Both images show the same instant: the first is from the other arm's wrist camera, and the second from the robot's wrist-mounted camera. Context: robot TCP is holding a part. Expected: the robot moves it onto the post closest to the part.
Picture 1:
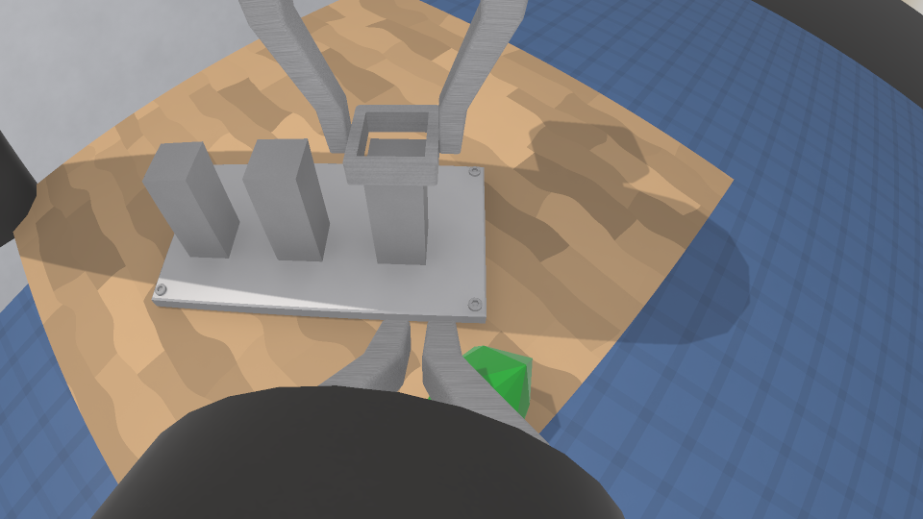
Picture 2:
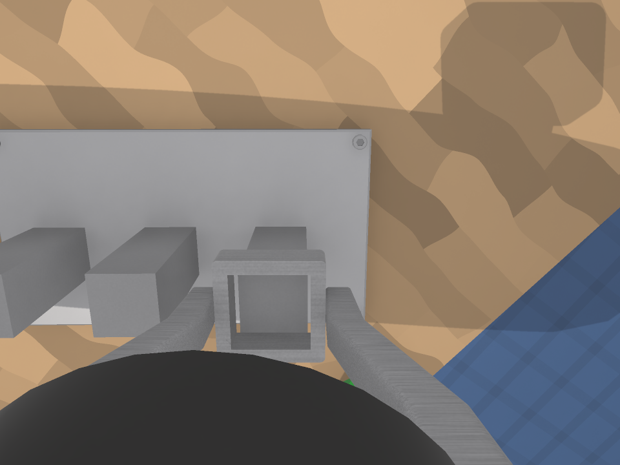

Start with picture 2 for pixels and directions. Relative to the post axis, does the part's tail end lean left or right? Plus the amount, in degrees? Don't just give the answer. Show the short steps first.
Leading end at (272, 298)
10 mm back along its center line: (270, 311)
If it were straight, that would be at (270, 311)
The difference has a component of 0.5 px left
At about 3.03 px/mm, that's 0.5 / 3.03 = 0.2 mm
Its tail end leans asin(0.2 / 10) = 1° that way, so its leading end points right
=> left, 1°

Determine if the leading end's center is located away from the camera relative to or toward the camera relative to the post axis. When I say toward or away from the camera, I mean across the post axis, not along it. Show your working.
Picture 2: leading end at (272, 298), post at (273, 305)
Picture 1: leading end at (395, 153), post at (395, 158)
Let g be the gap along the axis, d the offset away from picture 2's camera, and s the offset to the right in picture 2
s ≈ -0.6 mm
In picture 2 it looks -2.2 mm out along the axis: 0.42 g + 0.91 d = -2.2
In picture 1 it looks 2.2 mm out along the axis: 0.71 g - 0.67 d - 0.22 s = 2.2
Solving: g = 0.4 mm, d = -2.6 mm
=> toward

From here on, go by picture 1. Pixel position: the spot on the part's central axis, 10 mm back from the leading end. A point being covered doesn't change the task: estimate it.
(394, 136)

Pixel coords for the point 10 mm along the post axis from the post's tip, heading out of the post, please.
(394, 141)

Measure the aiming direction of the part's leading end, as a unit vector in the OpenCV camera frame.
[-0.02, 0.55, 0.84]

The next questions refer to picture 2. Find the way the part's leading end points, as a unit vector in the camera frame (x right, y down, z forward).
[0.00, -0.27, 0.96]

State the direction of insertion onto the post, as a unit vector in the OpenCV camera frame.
[-0.02, -0.27, 0.96]

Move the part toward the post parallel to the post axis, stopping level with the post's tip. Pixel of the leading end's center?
(272, 298)

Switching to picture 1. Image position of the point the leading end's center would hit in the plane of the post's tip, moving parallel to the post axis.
(395, 154)
